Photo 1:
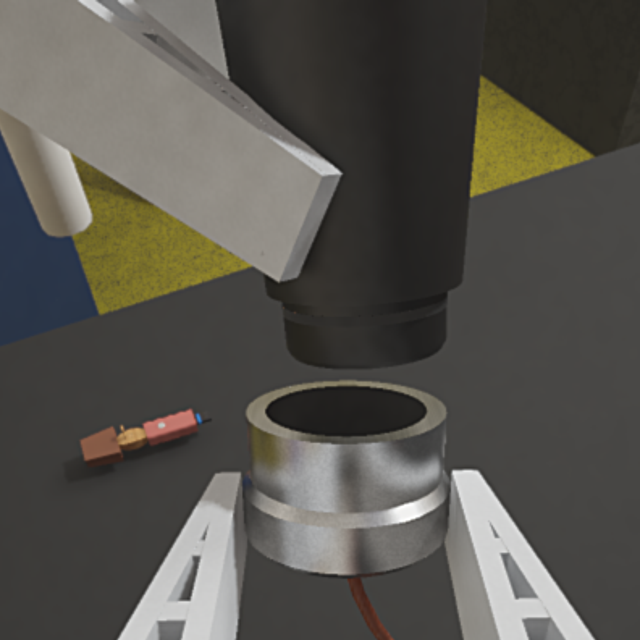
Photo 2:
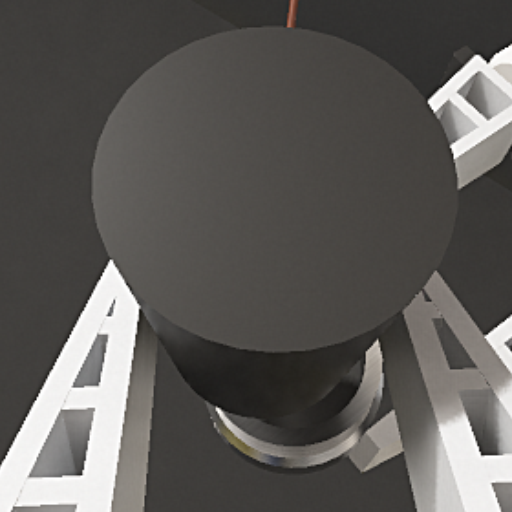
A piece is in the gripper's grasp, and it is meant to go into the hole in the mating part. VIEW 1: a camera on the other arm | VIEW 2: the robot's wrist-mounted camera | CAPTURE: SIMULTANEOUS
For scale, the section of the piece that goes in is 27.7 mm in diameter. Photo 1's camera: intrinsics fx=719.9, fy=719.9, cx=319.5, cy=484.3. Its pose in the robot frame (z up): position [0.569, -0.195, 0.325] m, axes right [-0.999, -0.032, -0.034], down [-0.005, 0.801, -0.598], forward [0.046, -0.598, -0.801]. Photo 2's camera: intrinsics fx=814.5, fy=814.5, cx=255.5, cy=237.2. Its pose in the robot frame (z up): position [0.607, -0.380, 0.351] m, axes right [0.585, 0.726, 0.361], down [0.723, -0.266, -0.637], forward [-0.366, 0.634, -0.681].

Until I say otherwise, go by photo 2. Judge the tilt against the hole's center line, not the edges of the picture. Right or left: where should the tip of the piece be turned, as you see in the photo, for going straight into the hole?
right
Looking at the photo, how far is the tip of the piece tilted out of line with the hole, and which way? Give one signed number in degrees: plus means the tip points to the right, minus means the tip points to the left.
-3°
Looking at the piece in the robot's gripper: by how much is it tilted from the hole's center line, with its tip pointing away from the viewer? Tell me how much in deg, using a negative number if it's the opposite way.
2
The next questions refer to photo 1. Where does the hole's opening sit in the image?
(345, 408)
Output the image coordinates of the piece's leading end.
(366, 347)
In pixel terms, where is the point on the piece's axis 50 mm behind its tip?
(350, 6)
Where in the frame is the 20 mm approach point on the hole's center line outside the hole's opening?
(346, 291)
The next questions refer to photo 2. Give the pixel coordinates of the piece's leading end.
(260, 340)
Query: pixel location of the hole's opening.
(292, 355)
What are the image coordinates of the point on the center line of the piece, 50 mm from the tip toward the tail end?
(270, 227)
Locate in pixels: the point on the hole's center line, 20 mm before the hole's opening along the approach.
(293, 321)
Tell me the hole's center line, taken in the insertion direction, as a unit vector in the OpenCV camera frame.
[0.04, 0.43, 0.90]
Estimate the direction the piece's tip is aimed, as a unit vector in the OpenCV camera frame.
[-0.02, 0.40, 0.92]
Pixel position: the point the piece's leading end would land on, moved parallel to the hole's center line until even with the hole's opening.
(262, 356)
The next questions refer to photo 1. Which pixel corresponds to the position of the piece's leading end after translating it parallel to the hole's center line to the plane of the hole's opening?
(365, 400)
